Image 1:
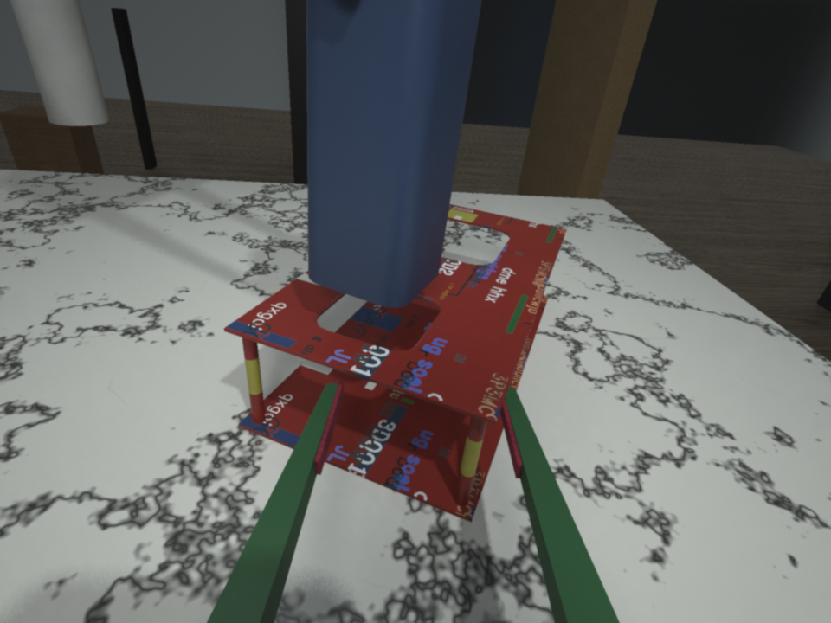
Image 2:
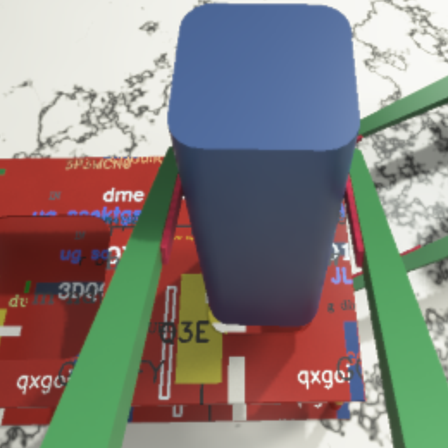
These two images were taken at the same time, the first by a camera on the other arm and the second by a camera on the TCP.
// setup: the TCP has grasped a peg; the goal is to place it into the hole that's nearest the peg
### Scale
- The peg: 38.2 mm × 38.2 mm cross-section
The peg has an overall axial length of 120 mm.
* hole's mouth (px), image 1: [381, 311]
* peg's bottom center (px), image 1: [376, 272]
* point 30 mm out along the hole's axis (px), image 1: [385, 237]
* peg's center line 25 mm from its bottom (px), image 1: [381, 205]
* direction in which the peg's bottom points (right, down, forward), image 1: [-0.11, 0.85, 0.52]
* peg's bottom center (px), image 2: [264, 269]
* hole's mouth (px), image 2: [259, 278]
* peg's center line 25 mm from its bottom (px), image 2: [264, 243]
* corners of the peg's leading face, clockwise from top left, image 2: [215, 218], [315, 220], [319, 326], [207, 324]
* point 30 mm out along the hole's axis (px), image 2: [259, 251]
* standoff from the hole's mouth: 17 mm
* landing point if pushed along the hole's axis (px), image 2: [263, 284]
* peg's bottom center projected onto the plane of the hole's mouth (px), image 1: [374, 312]

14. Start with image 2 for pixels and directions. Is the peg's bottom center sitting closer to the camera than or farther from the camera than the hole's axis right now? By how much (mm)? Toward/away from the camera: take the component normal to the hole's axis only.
2 mm closer

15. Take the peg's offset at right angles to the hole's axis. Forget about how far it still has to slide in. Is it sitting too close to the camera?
Yes

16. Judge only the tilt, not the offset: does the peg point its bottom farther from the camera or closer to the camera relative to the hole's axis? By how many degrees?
1 degree closer

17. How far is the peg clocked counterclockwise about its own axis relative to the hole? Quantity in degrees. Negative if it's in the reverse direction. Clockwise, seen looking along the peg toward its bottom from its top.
-2
